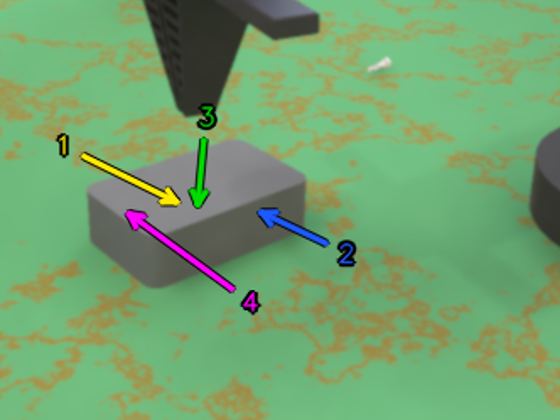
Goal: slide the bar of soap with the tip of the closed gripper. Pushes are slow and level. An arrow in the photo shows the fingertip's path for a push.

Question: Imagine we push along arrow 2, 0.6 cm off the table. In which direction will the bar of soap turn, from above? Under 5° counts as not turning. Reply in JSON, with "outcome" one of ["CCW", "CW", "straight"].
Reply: {"outcome": "CCW"}
